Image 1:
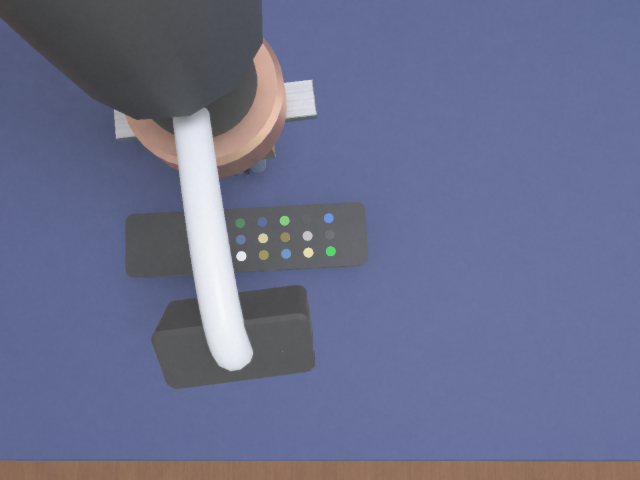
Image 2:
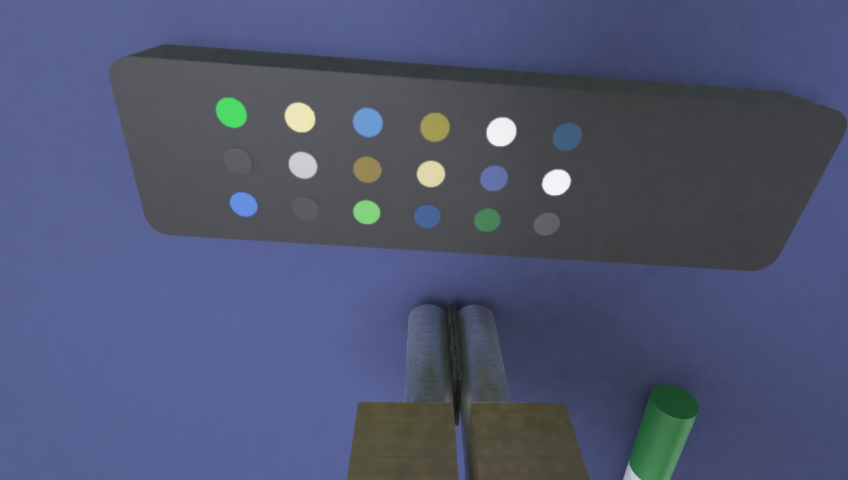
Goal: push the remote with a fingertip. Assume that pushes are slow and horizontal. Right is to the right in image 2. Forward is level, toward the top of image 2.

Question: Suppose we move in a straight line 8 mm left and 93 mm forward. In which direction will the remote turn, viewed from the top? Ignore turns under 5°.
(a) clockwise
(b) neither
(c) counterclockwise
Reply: a

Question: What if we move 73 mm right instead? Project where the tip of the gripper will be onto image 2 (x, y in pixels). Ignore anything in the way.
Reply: [662, 326]
